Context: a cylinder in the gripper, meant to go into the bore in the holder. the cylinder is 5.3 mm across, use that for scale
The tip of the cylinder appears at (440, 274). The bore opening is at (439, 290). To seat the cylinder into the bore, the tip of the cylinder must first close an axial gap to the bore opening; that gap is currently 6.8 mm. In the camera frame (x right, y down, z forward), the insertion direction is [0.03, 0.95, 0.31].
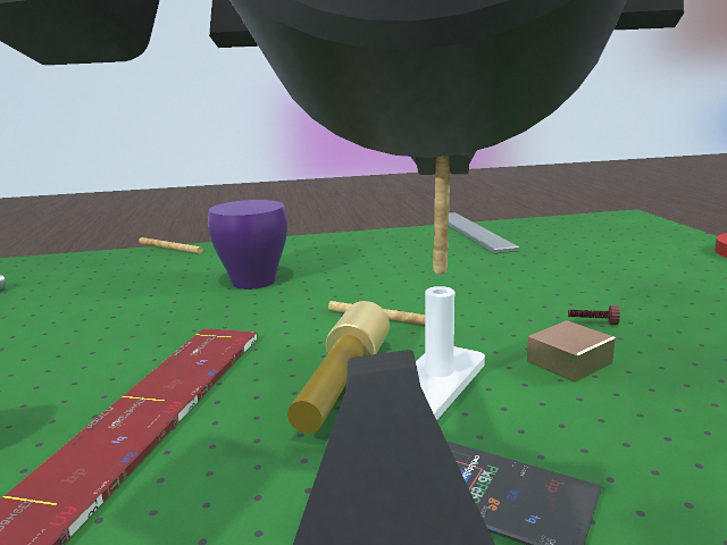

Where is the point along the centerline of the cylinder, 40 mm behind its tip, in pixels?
(442, 169)
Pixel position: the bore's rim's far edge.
(439, 288)
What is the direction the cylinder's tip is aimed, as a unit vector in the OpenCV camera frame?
[0.01, 0.95, 0.31]
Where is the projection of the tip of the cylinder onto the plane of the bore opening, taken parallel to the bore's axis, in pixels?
(439, 291)
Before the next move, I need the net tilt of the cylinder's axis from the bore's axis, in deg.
1°
